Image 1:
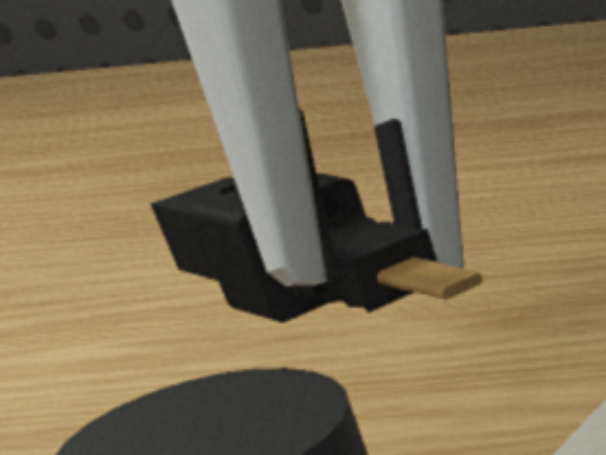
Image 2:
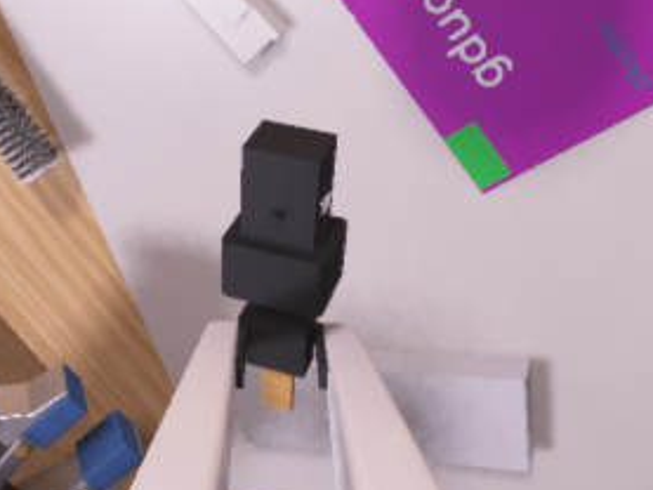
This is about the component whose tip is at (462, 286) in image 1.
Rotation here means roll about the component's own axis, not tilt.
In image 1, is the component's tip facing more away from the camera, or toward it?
Toward
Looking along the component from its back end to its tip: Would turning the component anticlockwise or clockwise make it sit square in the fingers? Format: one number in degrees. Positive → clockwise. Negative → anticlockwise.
-19
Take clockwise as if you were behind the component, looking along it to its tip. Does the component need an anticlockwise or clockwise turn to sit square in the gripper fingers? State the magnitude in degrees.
Anticlockwise, 19°
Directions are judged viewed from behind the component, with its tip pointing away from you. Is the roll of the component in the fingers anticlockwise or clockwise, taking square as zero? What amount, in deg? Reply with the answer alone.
Clockwise, 19°
